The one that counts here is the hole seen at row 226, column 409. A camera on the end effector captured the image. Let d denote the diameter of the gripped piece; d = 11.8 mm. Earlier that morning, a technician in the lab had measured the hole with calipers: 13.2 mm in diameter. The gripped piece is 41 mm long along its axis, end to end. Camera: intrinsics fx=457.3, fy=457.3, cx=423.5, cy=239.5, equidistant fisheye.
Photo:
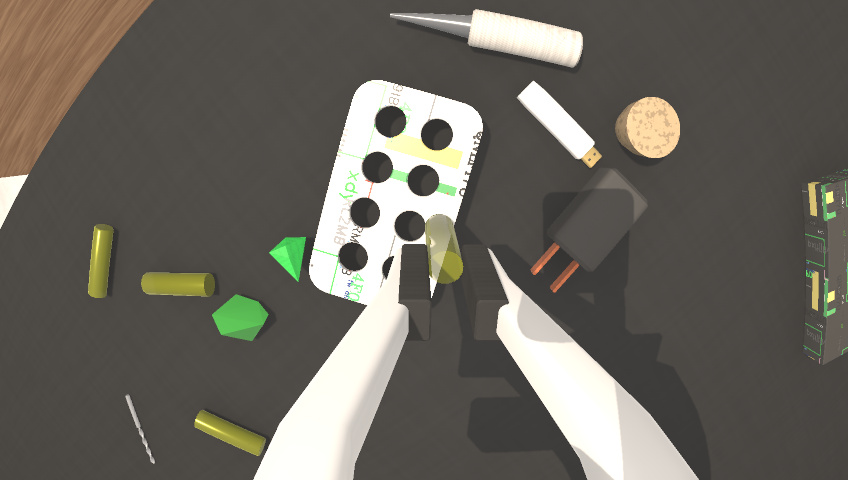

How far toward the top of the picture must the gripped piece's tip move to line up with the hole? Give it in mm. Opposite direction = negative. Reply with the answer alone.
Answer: -0.2

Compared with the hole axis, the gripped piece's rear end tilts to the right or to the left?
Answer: Right

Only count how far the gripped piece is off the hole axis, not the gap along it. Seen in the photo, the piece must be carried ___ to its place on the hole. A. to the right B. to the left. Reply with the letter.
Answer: B

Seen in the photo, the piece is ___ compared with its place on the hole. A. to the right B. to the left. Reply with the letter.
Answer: A

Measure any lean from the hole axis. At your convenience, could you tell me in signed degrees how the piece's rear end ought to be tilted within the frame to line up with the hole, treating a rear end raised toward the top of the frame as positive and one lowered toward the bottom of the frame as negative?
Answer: +10°
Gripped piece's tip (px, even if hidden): [439, 226]
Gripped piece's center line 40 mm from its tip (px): [445, 266]
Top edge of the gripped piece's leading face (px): [439, 214]
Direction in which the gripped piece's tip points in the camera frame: [-0.02, -0.35, 0.94]
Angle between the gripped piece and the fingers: 0 deg

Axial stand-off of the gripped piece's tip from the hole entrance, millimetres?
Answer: Can't tell exactly from nearly end-on: probably 0 to 14 mm. A look from the side would settle it.
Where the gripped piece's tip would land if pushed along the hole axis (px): [439, 226]
